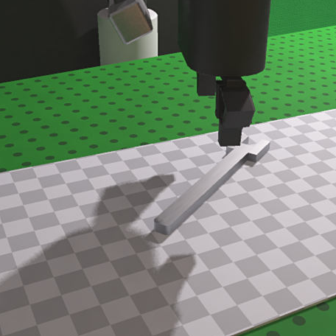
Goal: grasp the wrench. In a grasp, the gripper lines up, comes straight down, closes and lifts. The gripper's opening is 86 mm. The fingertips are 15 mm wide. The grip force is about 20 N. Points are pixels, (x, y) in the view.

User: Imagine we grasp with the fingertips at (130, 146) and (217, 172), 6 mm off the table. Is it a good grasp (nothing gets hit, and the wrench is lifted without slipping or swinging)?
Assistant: No
